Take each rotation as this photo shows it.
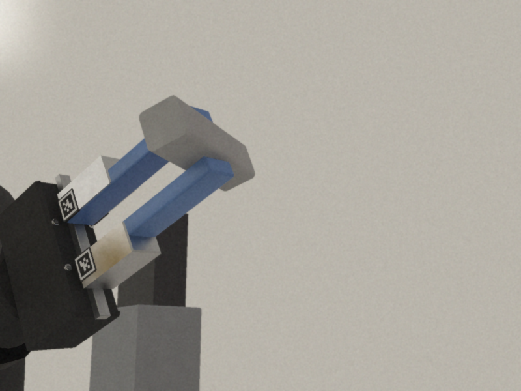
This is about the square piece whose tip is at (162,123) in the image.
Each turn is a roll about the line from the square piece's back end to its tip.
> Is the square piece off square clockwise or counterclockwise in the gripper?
clockwise
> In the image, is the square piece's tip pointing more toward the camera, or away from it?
toward
